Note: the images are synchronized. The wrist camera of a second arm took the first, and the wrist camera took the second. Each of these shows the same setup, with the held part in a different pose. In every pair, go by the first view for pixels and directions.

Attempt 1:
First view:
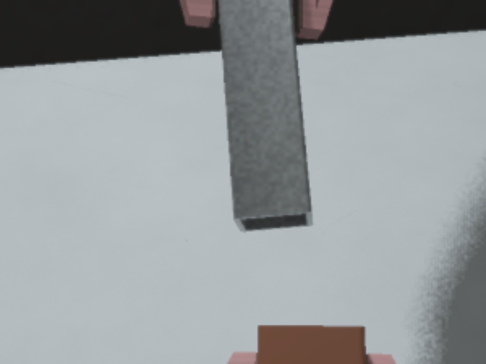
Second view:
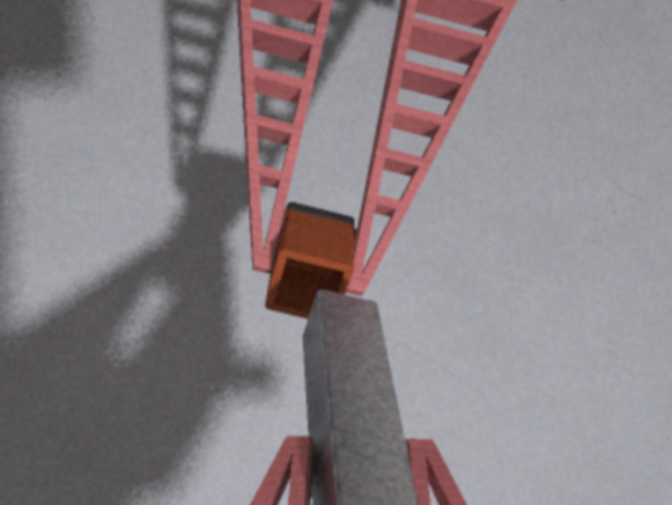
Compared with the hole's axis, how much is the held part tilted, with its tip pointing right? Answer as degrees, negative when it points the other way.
5
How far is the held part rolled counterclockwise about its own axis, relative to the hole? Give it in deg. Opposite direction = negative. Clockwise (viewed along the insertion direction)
-1
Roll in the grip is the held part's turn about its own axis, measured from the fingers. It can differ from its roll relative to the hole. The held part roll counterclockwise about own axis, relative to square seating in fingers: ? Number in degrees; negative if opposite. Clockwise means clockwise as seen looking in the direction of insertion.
-17
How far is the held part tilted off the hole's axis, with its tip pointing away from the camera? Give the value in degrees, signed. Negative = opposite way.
3
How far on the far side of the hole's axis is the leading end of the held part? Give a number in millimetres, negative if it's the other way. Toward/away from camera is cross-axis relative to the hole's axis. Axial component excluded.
-6.8
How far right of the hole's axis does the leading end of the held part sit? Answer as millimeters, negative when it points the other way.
-7.2
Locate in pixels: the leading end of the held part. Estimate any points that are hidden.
(274, 222)
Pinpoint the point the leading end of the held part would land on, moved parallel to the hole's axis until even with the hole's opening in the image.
(274, 326)

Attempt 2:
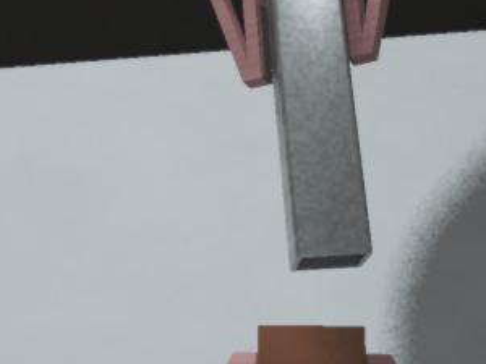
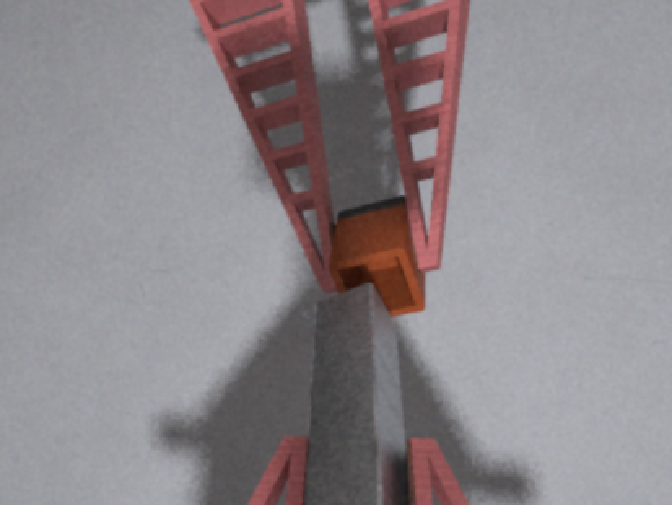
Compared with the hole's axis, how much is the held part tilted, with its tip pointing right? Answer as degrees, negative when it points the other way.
5
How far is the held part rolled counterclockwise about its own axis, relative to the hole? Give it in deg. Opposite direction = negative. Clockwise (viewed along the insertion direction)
6
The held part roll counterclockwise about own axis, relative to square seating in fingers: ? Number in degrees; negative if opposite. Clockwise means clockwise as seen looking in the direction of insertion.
25
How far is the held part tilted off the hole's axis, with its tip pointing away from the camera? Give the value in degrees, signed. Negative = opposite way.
0
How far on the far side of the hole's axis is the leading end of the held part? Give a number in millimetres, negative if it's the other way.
-2.4
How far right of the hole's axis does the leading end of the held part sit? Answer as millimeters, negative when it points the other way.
3.8
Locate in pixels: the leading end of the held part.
(329, 262)
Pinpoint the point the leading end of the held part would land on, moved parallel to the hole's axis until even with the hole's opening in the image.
(330, 330)

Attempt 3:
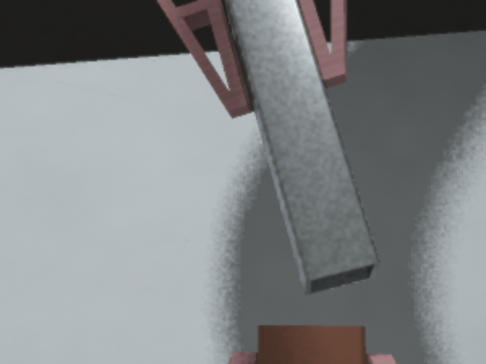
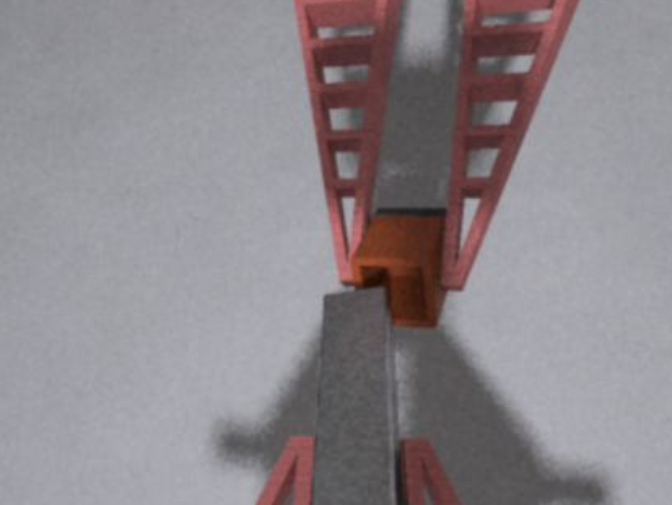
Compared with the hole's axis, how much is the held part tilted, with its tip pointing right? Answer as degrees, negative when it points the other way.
15
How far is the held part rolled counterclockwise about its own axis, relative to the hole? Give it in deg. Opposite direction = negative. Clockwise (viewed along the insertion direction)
1
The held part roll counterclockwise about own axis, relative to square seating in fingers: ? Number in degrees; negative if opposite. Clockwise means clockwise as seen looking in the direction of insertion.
9
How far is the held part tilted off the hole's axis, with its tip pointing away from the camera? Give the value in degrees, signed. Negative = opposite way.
-2
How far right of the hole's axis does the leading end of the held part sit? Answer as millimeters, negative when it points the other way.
6.1
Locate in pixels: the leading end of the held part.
(341, 279)
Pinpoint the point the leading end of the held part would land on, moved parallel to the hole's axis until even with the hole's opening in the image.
(342, 331)

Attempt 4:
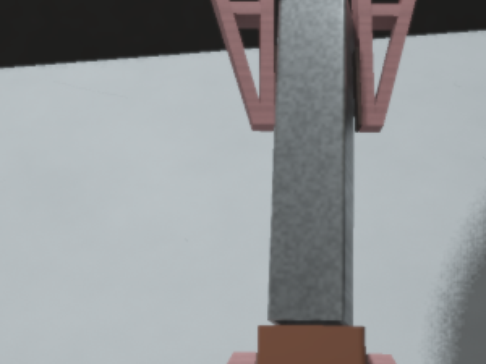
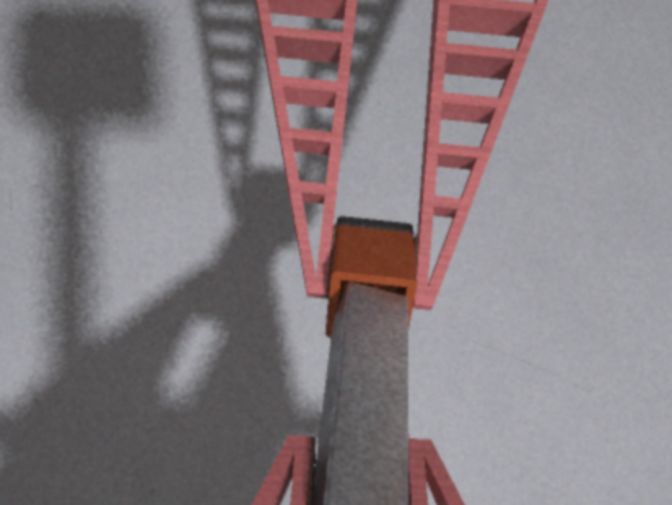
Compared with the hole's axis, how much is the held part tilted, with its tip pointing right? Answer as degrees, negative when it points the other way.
-2
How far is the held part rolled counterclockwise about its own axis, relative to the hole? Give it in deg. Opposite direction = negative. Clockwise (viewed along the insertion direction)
-10
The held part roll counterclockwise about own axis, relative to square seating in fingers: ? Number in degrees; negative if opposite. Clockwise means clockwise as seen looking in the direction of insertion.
-16
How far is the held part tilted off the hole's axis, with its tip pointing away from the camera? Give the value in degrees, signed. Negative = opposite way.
-1
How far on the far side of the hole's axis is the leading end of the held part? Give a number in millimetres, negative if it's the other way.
0.1
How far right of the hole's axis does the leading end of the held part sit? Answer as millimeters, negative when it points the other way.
0.0
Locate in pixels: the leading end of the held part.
(311, 325)
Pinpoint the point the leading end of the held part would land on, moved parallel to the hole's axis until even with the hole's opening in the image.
(311, 331)
